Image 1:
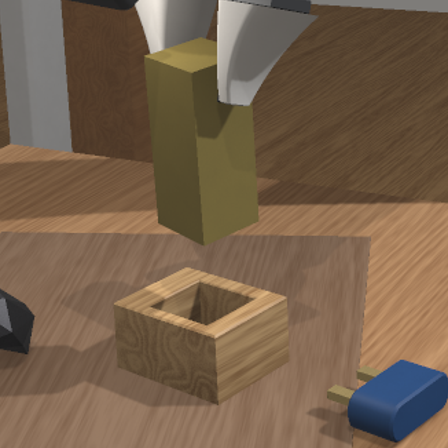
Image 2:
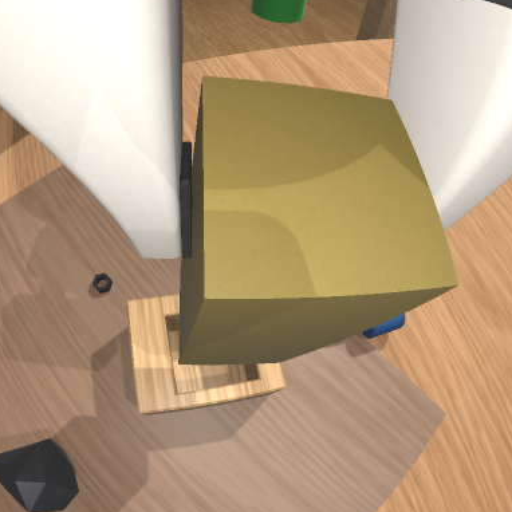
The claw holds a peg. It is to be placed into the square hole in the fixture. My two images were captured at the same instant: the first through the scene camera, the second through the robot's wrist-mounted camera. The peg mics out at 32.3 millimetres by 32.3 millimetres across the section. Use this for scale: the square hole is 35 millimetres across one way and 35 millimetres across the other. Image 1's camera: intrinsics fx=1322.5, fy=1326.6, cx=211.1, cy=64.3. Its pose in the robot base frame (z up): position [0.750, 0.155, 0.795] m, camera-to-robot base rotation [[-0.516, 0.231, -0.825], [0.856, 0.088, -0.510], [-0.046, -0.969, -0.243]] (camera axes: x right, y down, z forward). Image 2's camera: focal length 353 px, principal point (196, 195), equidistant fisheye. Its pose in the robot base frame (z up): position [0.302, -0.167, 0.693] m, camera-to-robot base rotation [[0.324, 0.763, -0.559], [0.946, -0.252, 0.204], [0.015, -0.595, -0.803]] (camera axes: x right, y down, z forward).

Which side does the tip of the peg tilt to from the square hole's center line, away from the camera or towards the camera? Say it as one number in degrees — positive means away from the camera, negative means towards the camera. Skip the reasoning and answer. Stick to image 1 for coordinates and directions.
6
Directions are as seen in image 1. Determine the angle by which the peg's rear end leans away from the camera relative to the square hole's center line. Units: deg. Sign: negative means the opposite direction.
-6
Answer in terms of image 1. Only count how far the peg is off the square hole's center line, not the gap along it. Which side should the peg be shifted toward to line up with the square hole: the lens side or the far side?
the far side
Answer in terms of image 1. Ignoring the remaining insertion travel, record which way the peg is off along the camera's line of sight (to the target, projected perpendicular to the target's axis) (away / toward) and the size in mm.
Toward, 1.5 mm
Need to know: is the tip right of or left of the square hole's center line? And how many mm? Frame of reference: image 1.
Right, 4.3 mm
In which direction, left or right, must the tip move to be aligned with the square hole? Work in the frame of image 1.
Left
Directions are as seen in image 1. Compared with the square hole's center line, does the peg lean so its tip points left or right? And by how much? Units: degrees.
Right, 1 deg
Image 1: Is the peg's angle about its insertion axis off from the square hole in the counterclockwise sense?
No.
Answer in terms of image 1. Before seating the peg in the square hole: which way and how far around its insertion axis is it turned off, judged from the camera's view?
clockwise 9°
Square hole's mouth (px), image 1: (202, 301)
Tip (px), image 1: (208, 222)
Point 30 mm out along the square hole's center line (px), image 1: (199, 240)
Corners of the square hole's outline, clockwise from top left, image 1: (149, 305), (199, 280), (256, 297), (206, 324)
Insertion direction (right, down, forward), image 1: [0.05, 0.97, 0.24]
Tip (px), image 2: (229, 316)
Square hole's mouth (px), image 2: (210, 347)
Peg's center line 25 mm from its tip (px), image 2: (244, 295)
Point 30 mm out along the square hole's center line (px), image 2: (215, 330)
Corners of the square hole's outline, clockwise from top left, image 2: (164, 315), (242, 303), (259, 378), (176, 393)
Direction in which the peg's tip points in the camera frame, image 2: [-0.08, 0.53, 0.84]
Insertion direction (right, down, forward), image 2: [-0.02, 0.60, 0.80]
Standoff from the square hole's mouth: 39.0 mm
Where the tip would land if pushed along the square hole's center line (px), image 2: (219, 342)
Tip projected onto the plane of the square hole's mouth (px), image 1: (212, 302)
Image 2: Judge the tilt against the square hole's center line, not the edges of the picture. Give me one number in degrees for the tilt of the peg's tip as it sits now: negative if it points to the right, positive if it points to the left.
+4°
